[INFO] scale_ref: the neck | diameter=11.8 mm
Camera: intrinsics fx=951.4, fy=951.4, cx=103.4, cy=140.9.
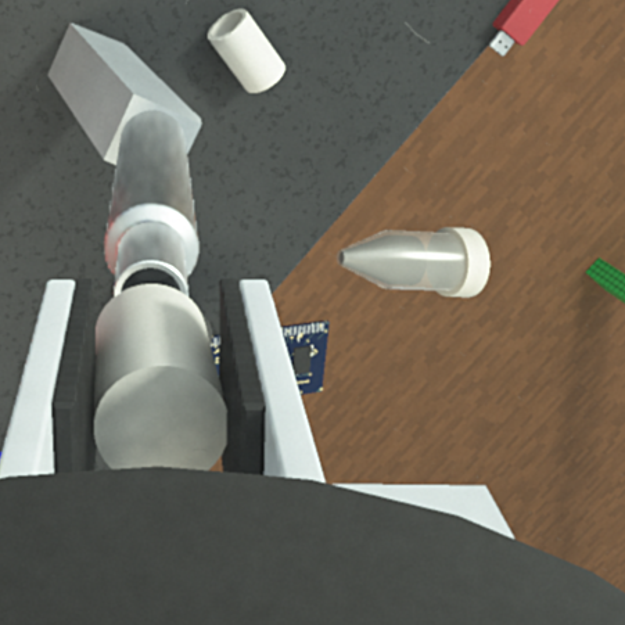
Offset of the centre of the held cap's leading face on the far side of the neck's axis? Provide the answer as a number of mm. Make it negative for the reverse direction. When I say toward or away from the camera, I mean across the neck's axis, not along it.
0.0
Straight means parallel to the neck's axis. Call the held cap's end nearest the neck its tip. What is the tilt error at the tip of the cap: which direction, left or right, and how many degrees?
Left, 3°
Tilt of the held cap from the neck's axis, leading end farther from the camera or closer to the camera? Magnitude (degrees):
0 degrees
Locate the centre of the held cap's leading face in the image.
(150, 335)
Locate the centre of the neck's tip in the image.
(150, 296)
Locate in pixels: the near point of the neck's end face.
(151, 261)
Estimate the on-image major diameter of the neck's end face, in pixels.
75
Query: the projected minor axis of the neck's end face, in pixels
69
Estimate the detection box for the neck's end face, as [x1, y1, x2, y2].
[113, 261, 188, 331]
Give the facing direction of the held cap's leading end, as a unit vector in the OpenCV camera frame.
[-0.01, -0.23, 0.97]
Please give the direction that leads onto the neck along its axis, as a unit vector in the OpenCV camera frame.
[0.05, -0.23, 0.97]
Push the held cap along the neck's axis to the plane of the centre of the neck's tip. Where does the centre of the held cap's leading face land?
(150, 296)
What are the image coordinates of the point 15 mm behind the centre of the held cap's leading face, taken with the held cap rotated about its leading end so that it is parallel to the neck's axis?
(149, 386)
